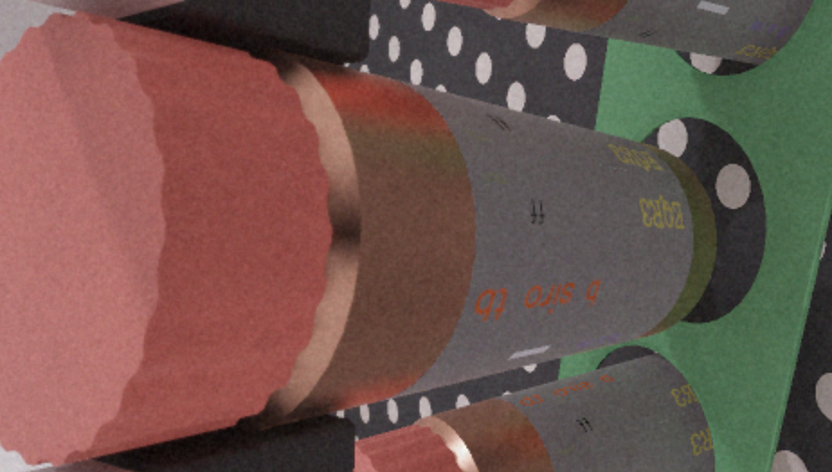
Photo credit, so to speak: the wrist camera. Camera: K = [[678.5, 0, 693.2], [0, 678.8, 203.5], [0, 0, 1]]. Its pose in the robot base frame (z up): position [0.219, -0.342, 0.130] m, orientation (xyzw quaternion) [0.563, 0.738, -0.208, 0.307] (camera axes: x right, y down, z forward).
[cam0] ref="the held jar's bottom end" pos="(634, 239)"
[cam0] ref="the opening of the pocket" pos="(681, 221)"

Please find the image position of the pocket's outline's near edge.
(762, 212)
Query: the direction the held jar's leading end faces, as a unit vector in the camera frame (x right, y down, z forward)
[0.45, 0.05, 0.89]
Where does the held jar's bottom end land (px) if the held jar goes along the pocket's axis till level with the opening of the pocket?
(692, 233)
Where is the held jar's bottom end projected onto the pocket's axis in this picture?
(623, 225)
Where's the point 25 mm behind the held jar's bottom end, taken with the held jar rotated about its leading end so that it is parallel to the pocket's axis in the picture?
(522, 251)
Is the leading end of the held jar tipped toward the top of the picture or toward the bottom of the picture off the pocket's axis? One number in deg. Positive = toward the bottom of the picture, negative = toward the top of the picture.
4
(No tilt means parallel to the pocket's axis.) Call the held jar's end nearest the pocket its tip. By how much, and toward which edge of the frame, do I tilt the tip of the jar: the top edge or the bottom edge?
4° toward the top edge
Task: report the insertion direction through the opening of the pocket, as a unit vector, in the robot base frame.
[0.00, 0.00, -1.00]
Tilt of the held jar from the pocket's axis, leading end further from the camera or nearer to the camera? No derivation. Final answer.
Further
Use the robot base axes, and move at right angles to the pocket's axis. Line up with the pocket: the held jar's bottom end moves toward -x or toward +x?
-x
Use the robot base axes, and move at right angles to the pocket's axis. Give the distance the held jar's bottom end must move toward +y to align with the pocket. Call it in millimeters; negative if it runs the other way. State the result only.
-4
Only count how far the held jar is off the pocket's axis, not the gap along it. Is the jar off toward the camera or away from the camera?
toward the camera
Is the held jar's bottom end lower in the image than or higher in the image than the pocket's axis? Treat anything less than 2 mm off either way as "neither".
Lower
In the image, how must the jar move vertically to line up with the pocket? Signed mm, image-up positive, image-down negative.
+3 mm
